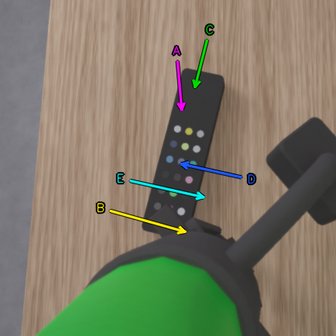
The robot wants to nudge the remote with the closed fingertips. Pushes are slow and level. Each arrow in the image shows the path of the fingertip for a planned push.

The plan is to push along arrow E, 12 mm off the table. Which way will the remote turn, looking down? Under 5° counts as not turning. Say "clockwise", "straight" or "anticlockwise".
anticlockwise
